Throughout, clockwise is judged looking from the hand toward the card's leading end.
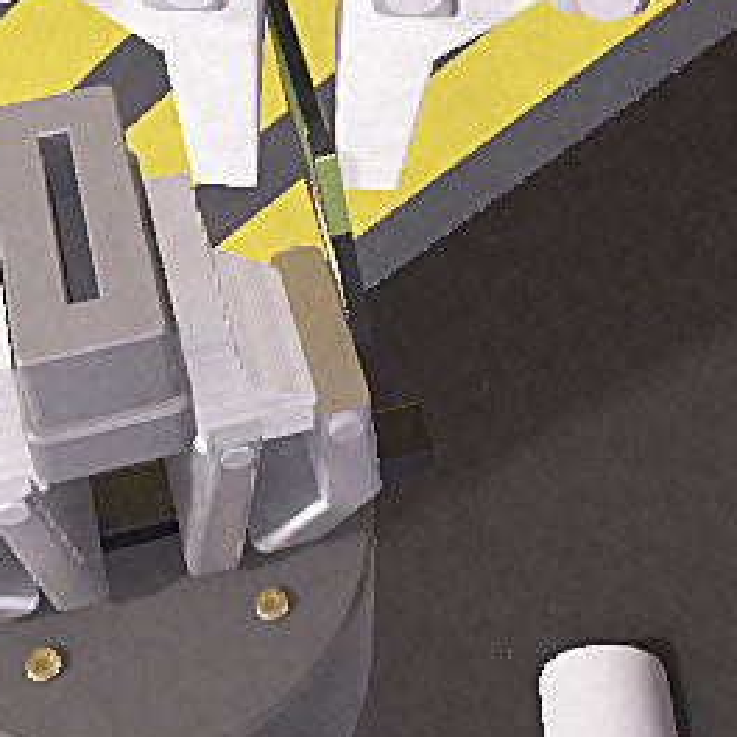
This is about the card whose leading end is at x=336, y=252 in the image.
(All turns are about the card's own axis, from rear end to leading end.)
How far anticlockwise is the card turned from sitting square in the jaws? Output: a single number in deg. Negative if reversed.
15

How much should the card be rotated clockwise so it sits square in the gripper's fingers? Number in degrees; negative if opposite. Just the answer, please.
15
